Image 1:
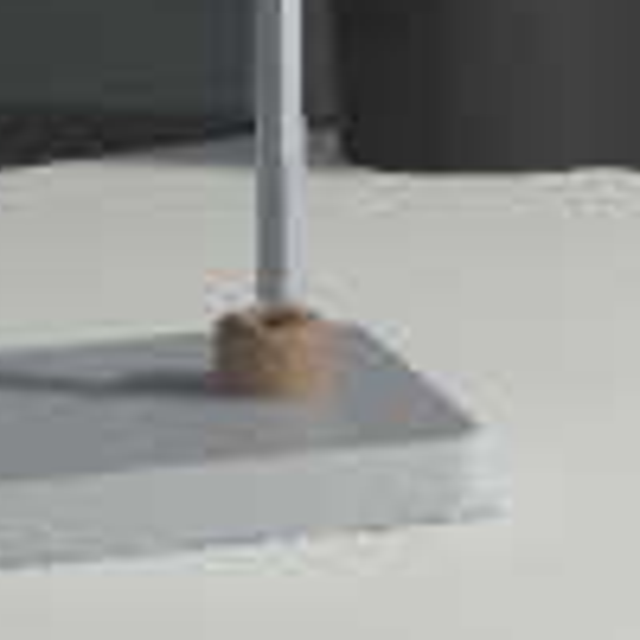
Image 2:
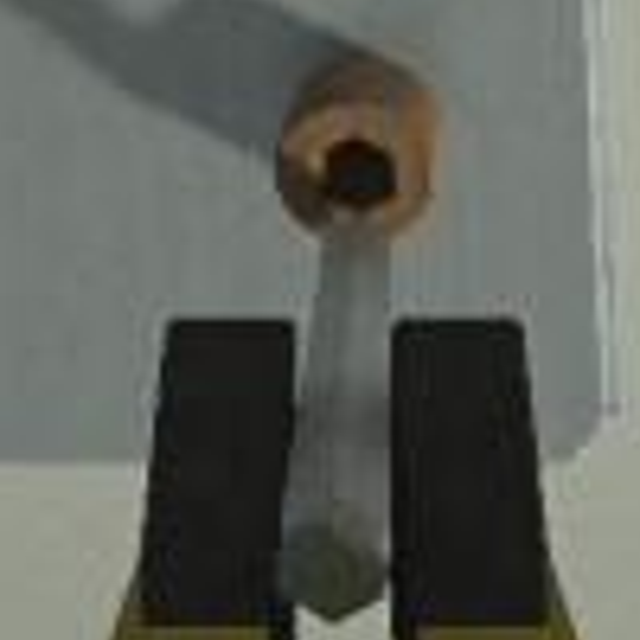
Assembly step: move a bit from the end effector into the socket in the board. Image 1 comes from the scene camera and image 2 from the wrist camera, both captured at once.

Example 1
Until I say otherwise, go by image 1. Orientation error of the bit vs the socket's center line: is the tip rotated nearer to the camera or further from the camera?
nearer
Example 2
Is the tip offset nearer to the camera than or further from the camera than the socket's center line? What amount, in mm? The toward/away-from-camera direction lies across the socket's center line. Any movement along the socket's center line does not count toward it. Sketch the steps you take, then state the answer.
Image 1: tip at x=279, y=304, socket at x=268, y=319
Image 2: tip at x=356, y=251, socket at x=353, y=175
Let g be the gap along the axis, d the offset away from image 1's camera, and s the offset to the right in image 1
s ≈ 1.3 mm
In image 1 it looks 1.5 mm out along the axis: 0.97 g + 0.24 d = 1.5
In image 2 it looks 4.9 mm out along the axis: 0.45 g - 0.89 d - 0.05 s = 4.9
Solving: g = 2.6 mm, d = -4.3 mm
Final answer: nearer, 4.3 mm
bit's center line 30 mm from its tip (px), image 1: x=277, y=13
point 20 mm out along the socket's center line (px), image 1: x=258, y=129
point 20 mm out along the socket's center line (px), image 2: x=316, y=318
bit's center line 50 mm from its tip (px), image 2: x=344, y=424
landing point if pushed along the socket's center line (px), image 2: x=361, y=234
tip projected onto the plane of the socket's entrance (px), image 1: x=280, y=328
